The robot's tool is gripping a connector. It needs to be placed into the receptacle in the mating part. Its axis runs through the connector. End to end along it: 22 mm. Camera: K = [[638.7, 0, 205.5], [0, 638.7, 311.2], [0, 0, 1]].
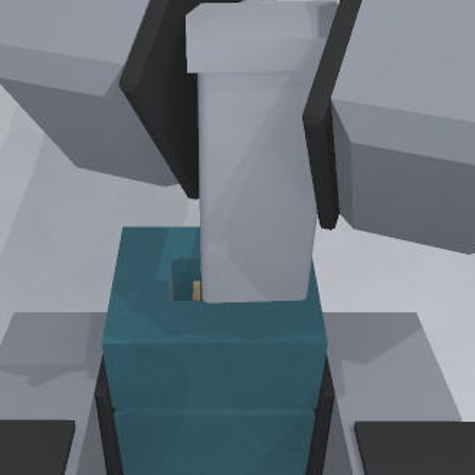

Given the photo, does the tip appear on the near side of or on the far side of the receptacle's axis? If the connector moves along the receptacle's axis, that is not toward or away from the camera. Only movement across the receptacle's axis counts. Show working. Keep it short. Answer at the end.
Tip at (251, 279), receptacle at (214, 278)
Gap along the axis ≈ 7.6 mm
Pushed straight in, it lands at (248, 339)
Its miss has a component of 59.8 px to the near side
Scale that way ≈ 6.58 px/mm
Offset = 59.8 / 6.58 = 9.1 mm
=> Near side
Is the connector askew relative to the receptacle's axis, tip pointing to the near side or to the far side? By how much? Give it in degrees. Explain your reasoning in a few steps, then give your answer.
If it were straight, the connector would be seen about 50° from end-on
It's seen about 50° from end-on
Its rear end leans 50 - 50 = 0°
=> 0 deg
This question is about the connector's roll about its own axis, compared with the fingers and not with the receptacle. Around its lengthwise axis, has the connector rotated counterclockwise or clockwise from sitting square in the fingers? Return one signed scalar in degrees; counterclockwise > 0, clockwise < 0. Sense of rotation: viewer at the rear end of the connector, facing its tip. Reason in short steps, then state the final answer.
Across its tip, its midline runs from (201, 281) to (302, 278)
Square in the fingers, that would run from (205, 267) to (300, 292)
So it's rolled about 25° counterclockwise
=> 25
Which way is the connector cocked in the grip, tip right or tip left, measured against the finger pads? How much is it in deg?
0 deg
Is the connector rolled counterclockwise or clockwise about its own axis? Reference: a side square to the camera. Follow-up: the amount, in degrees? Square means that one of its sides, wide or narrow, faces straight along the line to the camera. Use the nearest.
7 deg counterclockwise
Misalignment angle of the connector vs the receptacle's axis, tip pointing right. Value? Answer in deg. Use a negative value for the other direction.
0
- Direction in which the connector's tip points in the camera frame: [0.01, 0.73, 0.68]
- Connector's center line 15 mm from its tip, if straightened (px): (260, 122)
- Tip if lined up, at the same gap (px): (214, 220)
